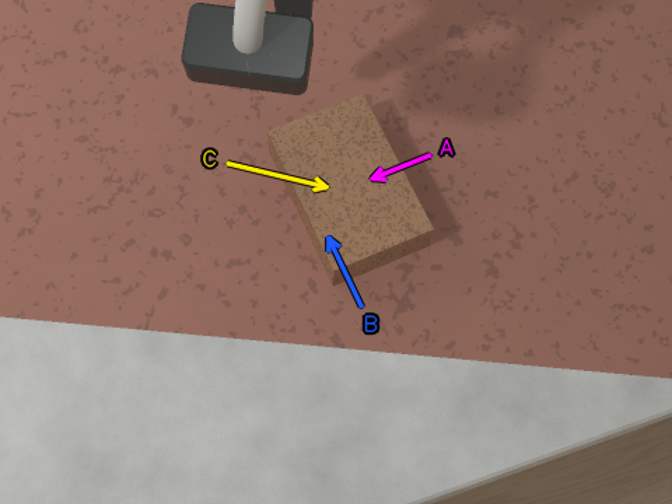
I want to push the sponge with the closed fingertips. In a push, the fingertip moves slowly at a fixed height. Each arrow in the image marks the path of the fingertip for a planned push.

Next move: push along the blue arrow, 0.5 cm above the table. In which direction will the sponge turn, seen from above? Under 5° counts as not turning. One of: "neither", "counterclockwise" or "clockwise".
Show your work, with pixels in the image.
The push goes from (361, 306) to (328, 238).
In the image, it goes mostly up.
The center of mass is at (348, 188). Projected to the push's height, it's at (347, 194).
The push's line passes left of the center of mass.
Pushing up, left of the center of mass, turns it clockwise.
Answer: clockwise
